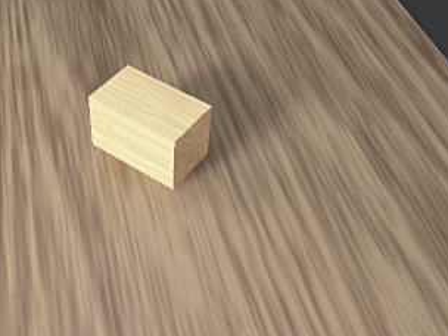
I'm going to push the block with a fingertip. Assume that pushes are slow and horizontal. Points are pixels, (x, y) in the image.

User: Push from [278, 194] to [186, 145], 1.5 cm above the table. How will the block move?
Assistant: It slides along with almost no turn.
